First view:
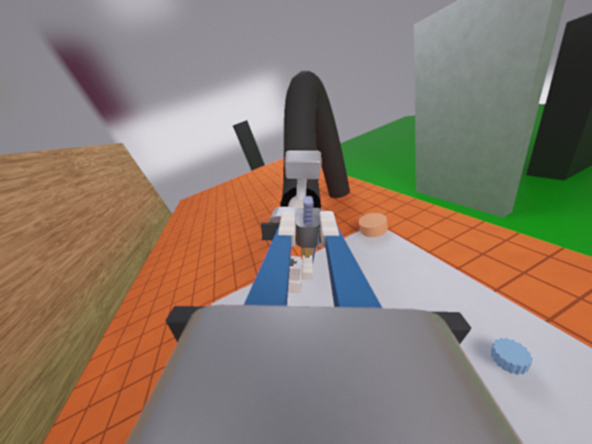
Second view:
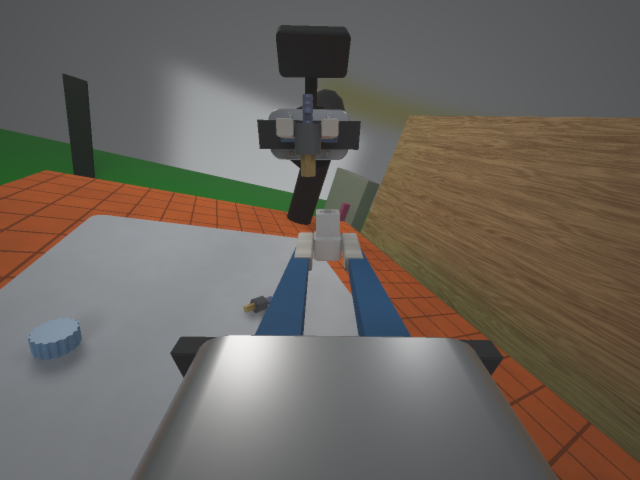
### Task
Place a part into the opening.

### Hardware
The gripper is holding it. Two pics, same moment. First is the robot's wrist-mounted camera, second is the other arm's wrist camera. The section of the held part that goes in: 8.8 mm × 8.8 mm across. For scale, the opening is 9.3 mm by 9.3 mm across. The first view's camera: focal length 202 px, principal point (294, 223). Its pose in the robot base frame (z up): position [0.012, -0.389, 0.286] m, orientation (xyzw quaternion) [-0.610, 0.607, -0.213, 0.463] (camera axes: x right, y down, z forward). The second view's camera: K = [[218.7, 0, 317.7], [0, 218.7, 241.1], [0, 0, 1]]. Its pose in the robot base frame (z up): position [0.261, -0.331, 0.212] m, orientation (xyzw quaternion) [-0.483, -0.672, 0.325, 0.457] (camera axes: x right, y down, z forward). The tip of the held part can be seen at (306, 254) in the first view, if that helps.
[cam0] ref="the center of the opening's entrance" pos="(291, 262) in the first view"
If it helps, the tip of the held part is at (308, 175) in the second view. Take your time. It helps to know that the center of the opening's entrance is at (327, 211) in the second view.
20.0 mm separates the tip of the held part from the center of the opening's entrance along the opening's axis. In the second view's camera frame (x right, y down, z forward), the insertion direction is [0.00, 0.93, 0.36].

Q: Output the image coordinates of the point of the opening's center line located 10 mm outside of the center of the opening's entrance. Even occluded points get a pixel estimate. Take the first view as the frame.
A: (291, 253)

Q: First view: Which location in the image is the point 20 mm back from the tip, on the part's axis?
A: (307, 230)

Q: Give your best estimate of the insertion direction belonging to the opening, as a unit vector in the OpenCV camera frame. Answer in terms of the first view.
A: [0.01, 0.83, 0.55]

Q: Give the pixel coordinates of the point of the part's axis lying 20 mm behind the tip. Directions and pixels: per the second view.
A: (307, 140)

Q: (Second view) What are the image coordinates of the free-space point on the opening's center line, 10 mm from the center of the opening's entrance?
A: (327, 195)

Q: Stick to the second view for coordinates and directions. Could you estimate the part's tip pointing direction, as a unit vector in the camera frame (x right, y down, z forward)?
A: [-0.01, 0.92, 0.40]

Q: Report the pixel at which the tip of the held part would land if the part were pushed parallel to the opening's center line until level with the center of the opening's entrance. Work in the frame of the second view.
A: (308, 207)

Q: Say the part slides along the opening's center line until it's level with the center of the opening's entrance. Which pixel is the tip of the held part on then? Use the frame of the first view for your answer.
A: (306, 273)

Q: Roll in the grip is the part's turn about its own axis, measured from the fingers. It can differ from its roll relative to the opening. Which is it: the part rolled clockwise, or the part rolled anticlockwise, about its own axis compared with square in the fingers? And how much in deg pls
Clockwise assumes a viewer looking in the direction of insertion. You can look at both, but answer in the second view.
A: Unclear from this view: somewhere between 24.0° clockwise and 7.0° anticlockwise. I'd look again from closer, or from another side.

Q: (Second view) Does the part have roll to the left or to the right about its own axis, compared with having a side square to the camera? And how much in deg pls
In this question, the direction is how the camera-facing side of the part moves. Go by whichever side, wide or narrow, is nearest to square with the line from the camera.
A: Hard to tell from this view: probably between 25.0° left and 8.0° right. I'd look again from closer, or from another side.

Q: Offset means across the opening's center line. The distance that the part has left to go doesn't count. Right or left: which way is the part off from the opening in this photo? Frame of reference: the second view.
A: It's off to the left.

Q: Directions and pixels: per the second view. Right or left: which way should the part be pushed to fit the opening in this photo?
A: It should be pushed to the right.

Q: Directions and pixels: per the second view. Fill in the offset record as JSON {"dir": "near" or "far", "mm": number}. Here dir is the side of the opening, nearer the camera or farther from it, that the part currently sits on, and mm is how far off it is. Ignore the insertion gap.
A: {"dir": "far", "mm": 12.0}

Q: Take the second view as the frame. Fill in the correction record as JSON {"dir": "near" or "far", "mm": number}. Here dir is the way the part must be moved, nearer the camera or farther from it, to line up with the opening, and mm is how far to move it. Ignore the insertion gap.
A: {"dir": "near", "mm": 12.0}

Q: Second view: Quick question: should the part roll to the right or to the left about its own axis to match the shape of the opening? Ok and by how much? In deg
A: Unclear from this view: probably between 12.0° left and 19.0° right. I'd look again from closer, or from another side.
